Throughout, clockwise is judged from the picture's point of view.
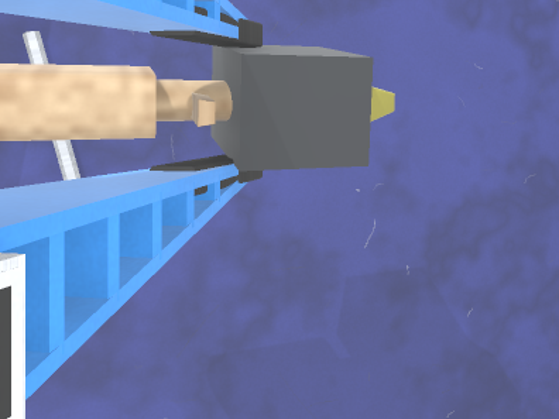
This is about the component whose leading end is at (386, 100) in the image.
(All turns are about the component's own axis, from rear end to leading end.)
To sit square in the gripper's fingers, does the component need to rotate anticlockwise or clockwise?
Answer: anticlockwise
